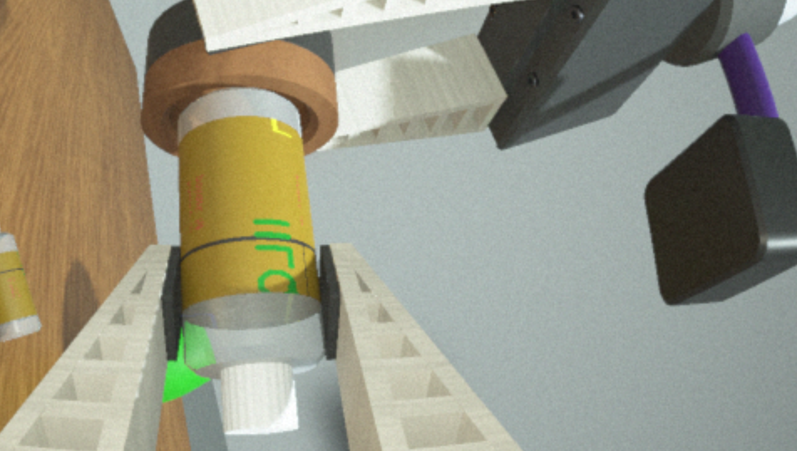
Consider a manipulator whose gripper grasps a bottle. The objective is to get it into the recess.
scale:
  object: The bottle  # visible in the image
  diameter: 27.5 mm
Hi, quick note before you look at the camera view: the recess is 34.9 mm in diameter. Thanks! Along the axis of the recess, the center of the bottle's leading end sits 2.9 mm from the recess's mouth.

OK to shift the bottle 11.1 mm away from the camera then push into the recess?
No. Swing the bottle's rear end 3° left and 4° away from the camera, pivoting on its leading end. Then make that move, and slide it straight in.
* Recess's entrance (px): [239, 127]
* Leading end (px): [238, 116]
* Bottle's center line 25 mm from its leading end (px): [245, 217]
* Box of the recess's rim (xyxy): [168, 91, 310, 157]
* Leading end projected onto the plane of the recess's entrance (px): [238, 105]
